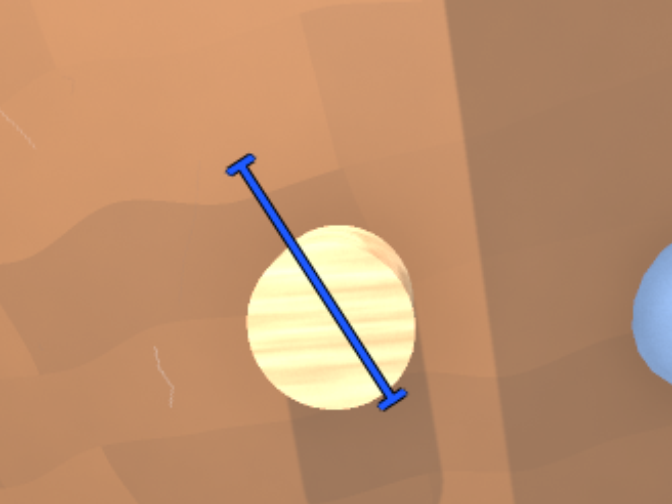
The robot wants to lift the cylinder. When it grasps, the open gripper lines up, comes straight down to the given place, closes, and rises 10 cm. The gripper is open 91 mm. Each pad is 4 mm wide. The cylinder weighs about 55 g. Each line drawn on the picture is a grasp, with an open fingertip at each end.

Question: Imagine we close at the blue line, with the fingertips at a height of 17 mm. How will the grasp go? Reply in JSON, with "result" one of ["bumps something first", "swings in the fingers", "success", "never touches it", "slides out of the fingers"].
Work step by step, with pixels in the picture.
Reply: Open fingertips: (240, 164) and (392, 399)
Way in: clear.
The fingers overlap it by 26 mm from their tips.
Width at the pads: 51 mm
Once gripped, the pads press on it head-on.
Weight: about 55 g
Center of mass: (336, 314), 1 mm horizontally from the middle of where it's gripped
The pads can hold that.
Answer: {"result": "success"}
